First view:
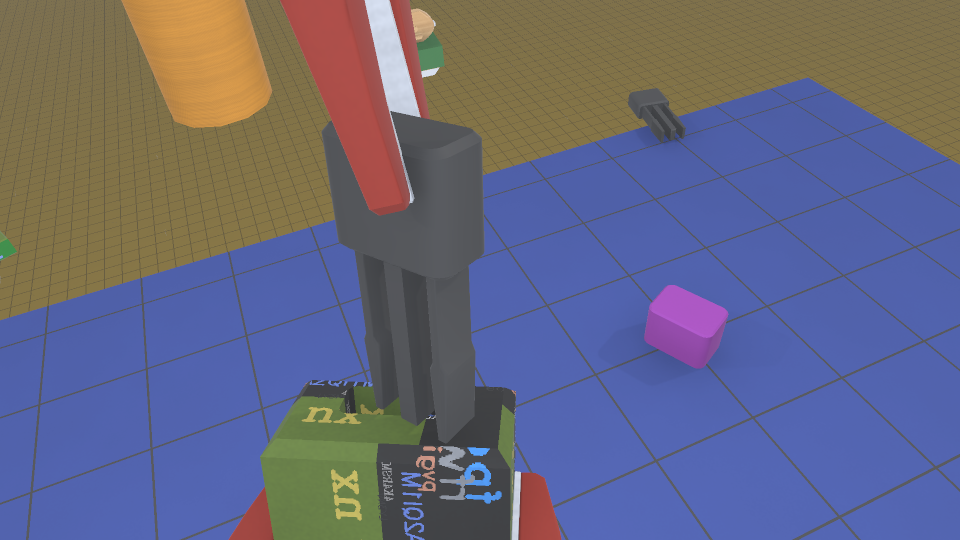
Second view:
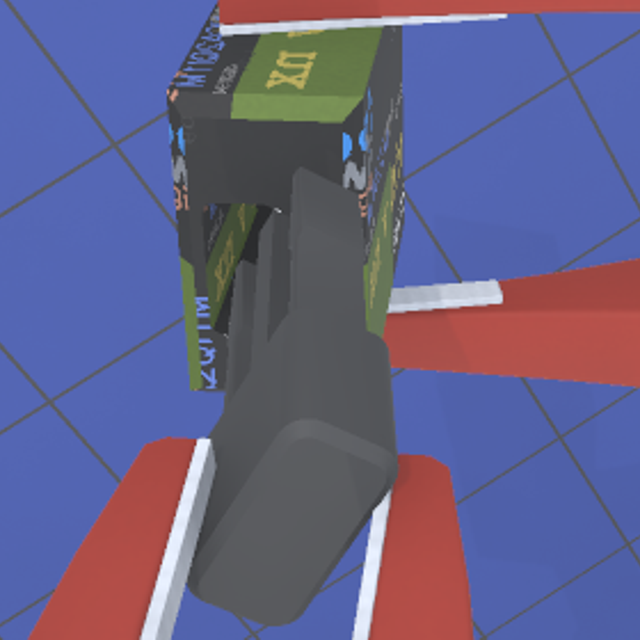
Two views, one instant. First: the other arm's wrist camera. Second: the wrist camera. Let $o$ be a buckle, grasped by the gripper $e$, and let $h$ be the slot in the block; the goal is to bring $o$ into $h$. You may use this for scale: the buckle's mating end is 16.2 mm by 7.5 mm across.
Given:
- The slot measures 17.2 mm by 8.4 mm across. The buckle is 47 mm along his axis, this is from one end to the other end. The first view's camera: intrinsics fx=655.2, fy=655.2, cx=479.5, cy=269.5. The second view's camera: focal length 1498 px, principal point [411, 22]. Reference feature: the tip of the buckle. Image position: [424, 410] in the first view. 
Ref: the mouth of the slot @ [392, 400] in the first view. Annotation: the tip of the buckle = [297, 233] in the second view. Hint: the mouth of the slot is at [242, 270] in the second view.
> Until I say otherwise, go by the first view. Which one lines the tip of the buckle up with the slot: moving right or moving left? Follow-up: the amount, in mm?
5.2 mm left

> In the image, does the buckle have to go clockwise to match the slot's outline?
No.

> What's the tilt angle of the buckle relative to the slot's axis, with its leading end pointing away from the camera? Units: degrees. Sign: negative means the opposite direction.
8

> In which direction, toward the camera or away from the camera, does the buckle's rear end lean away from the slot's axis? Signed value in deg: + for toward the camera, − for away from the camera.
8

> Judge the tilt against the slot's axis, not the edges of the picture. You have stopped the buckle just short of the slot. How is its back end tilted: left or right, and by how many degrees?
Left, 2°

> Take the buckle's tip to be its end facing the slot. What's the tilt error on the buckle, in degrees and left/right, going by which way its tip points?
2° right

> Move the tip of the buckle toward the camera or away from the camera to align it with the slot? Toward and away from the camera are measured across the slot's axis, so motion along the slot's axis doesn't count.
away

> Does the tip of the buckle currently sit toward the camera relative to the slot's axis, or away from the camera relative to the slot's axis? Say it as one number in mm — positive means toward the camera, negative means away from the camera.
8.3

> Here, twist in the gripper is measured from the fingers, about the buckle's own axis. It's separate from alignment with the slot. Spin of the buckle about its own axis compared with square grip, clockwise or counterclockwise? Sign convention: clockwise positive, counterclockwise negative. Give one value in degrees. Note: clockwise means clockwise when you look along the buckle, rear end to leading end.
31
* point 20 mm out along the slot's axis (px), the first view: [384, 295]
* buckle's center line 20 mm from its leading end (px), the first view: [415, 307]
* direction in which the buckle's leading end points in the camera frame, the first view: [0.02, 0.86, 0.51]
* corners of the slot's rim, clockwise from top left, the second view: [201, 202], [276, 205], [283, 336], [210, 333]
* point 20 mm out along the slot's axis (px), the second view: [203, 377]
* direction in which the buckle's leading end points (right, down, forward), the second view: [-0.06, -0.38, 0.92]
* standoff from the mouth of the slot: 3.0 mm
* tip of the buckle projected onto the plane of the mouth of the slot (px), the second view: [301, 218]
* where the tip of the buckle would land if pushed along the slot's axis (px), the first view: [425, 426]
